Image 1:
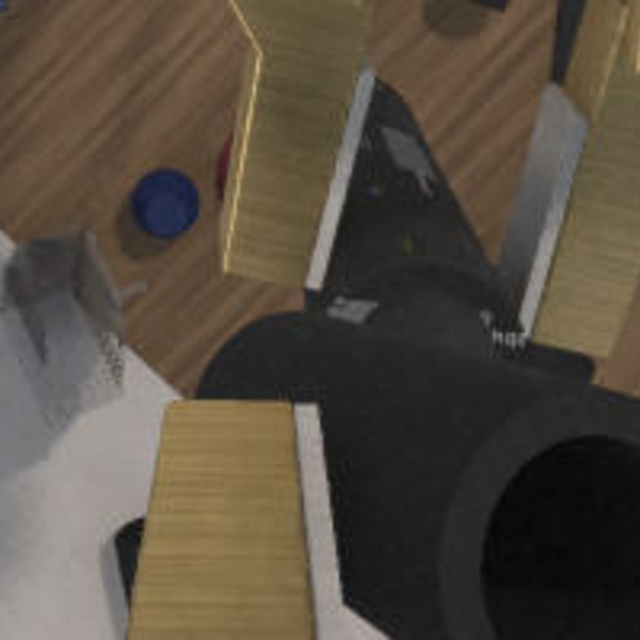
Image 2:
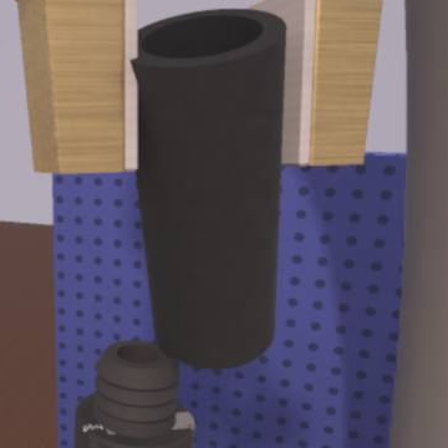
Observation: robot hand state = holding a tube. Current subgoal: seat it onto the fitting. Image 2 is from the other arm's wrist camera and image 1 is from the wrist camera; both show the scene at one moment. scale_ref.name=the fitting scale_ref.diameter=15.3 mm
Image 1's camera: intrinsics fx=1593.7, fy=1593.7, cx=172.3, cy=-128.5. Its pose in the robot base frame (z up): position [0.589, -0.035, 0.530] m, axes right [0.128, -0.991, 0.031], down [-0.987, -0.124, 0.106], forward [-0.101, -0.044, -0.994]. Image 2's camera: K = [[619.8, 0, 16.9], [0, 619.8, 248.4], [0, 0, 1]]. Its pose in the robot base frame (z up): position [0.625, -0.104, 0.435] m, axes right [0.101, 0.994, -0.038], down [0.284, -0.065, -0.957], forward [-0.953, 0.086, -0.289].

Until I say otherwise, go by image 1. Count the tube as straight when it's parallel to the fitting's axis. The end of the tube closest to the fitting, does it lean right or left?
It leans left.

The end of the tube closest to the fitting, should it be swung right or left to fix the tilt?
It should be swung right.

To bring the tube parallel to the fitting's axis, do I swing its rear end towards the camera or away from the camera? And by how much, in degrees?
Away, 12°

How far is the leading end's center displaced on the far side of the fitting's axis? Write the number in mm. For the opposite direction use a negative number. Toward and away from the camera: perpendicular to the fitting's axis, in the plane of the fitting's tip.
-3.8

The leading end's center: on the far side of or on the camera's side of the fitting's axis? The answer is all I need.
Camera's side

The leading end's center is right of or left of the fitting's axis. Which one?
Left

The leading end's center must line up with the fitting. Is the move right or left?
Right
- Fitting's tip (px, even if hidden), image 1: [440, 411]
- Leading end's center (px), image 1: [296, 426]
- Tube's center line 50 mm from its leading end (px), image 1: [562, 551]
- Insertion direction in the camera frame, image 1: [0.01, -0.10, 0.99]
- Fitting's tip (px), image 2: [138, 354]
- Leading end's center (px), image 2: [212, 327]
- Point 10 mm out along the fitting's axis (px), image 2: [141, 302]
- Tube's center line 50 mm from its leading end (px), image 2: [201, 65]
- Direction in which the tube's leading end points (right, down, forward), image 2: [0.21, 0.79, 0.57]
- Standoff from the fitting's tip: 4.1 mm
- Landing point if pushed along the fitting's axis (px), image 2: [210, 347]
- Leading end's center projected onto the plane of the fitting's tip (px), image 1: [293, 406]

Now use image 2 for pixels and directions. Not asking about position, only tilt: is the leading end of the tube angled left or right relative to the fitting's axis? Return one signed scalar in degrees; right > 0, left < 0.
7

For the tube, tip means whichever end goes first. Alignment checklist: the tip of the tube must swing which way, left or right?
left
